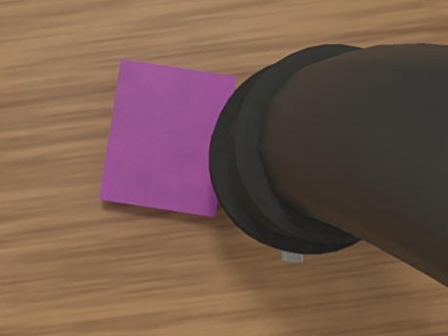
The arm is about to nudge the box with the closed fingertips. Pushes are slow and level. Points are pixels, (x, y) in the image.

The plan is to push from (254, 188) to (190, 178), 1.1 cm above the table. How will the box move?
It slides, and turns clockwise by about 10° (seen from above).
